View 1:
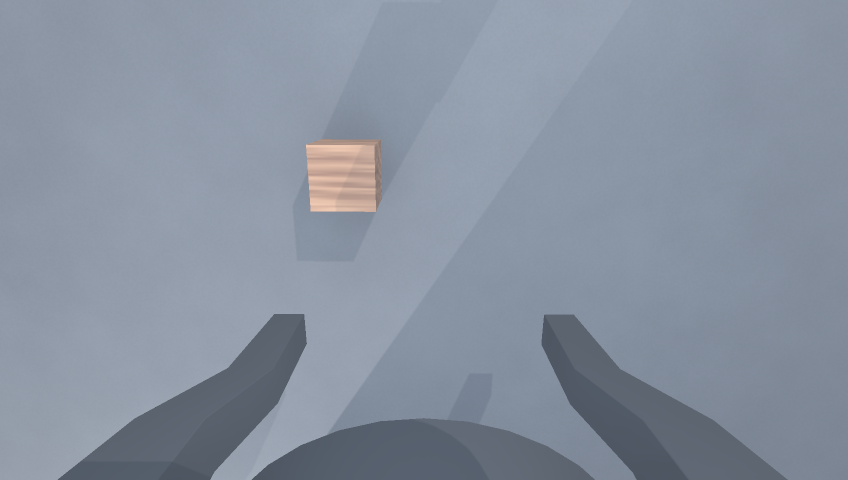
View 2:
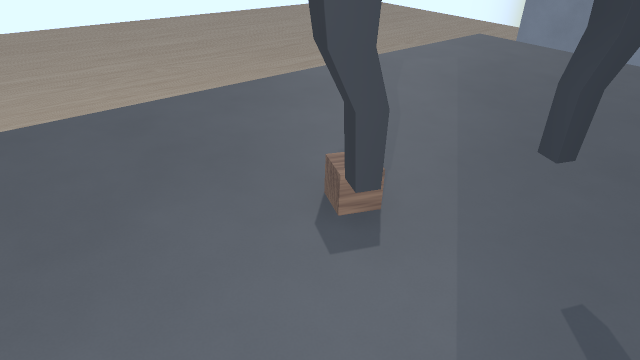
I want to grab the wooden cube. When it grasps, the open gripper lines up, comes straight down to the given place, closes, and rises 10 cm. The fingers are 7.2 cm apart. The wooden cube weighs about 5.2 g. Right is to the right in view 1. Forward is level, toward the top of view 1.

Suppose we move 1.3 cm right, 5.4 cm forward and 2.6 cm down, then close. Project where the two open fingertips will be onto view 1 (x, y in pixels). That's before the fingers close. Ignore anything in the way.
(354, 138) and (577, 139)

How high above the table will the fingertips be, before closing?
1.0 cm

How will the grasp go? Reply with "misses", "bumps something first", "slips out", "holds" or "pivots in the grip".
bumps something first
